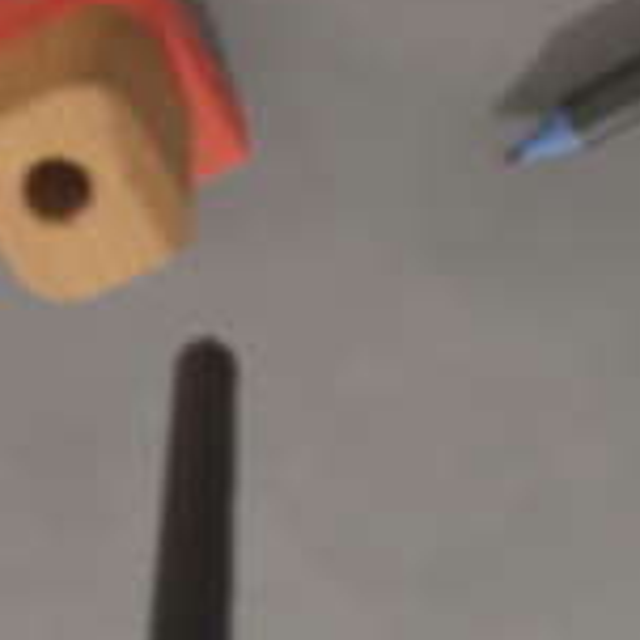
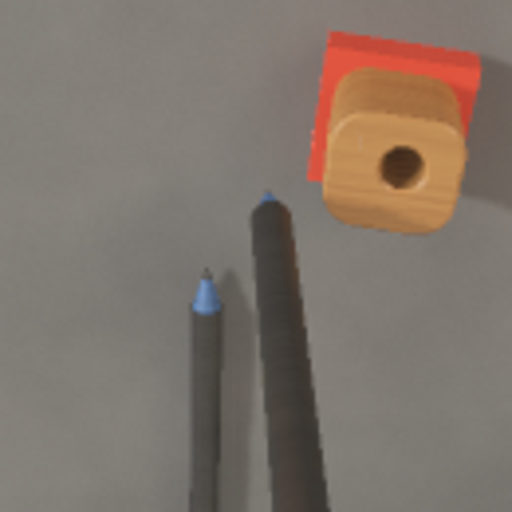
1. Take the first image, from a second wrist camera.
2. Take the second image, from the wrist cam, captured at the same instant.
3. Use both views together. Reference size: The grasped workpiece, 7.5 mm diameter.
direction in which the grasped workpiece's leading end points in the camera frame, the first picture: [0.05, -0.40, 0.91]
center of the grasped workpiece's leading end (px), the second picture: (268, 192)
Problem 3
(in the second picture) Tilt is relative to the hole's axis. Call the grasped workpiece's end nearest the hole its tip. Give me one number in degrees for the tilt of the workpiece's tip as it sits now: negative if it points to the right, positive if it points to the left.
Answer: +7°
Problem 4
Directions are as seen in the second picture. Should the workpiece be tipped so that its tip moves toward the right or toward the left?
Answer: Its tip should move toward the right.
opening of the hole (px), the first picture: (57, 191)
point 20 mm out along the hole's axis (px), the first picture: (41, 274)
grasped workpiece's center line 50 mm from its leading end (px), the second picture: (284, 352)
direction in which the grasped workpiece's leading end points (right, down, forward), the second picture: [-0.07, -0.61, 0.79]
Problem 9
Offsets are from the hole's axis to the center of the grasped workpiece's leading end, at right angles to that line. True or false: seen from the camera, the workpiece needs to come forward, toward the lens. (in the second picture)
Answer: True
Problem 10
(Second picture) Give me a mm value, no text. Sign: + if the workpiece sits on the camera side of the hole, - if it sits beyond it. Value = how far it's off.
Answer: -5.0
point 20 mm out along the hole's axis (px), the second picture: (405, 216)
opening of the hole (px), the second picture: (403, 170)
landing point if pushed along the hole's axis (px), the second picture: (269, 186)
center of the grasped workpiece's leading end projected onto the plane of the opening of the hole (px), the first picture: (208, 326)
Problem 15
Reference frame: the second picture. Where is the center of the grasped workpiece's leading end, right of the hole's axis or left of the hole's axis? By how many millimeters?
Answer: left, 24.8 mm
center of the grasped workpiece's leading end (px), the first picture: (208, 337)
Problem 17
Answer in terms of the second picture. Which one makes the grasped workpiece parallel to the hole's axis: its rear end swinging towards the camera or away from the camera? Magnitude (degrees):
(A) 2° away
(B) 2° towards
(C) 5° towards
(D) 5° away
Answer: C
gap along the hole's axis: 2.5 mm
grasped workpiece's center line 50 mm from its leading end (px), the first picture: (196, 529)
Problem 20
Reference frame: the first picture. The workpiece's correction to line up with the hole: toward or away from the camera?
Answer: Toward
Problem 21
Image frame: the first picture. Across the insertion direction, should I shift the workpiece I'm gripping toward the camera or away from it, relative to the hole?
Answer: I should shift it toward the camera.
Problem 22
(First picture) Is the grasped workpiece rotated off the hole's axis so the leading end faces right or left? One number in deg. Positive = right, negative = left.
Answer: 1
